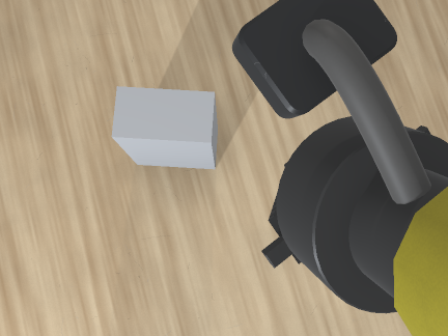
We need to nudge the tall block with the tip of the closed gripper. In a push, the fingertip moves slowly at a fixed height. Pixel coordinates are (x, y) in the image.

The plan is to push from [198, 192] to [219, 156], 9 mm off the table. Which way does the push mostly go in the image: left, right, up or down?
up

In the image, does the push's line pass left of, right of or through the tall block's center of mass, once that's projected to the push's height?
Right of it

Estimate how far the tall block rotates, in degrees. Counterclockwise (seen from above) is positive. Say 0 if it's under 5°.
19
